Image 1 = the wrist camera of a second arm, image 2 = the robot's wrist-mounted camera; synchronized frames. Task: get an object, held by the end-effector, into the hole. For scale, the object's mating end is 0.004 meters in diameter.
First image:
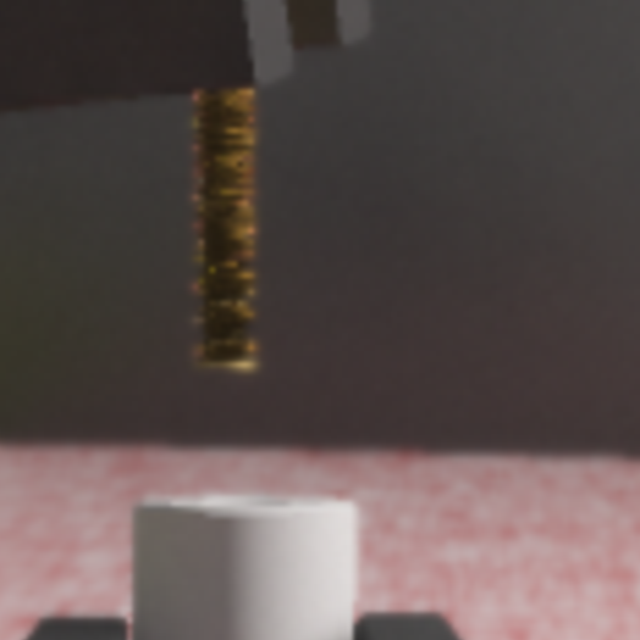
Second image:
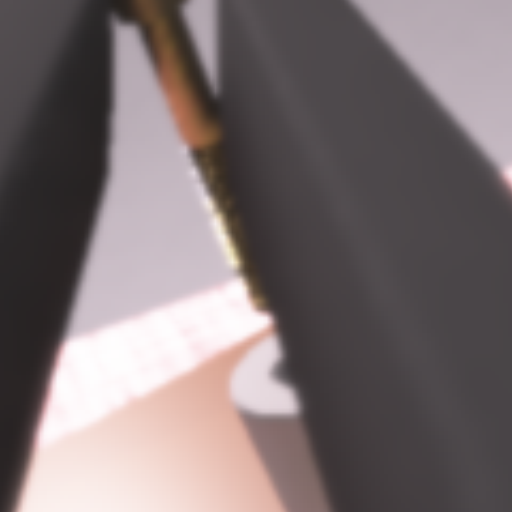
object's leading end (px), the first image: (225, 368)
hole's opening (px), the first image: (243, 501)
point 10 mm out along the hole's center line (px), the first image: (244, 339)
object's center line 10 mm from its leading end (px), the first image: (224, 207)
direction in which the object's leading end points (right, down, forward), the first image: [0.01, 0.99, 0.11]
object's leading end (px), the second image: (273, 302)
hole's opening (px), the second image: (301, 365)
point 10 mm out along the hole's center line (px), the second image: (264, 278)
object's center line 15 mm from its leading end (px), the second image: (214, 157)
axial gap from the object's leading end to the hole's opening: 8 mm
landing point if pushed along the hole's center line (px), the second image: (303, 373)
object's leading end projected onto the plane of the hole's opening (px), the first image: (225, 500)

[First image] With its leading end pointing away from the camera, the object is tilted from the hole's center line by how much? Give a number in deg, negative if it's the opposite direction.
1.0

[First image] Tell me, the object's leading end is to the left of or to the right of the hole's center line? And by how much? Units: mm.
1 mm left

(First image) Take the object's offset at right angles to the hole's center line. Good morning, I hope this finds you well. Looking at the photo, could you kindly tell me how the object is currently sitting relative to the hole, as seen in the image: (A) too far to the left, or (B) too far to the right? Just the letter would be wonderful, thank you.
A

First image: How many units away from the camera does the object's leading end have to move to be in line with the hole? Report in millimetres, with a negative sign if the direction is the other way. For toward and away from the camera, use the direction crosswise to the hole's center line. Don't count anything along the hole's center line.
0

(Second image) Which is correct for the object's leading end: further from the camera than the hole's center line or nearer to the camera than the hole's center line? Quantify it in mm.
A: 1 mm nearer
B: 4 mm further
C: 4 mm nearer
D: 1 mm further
A
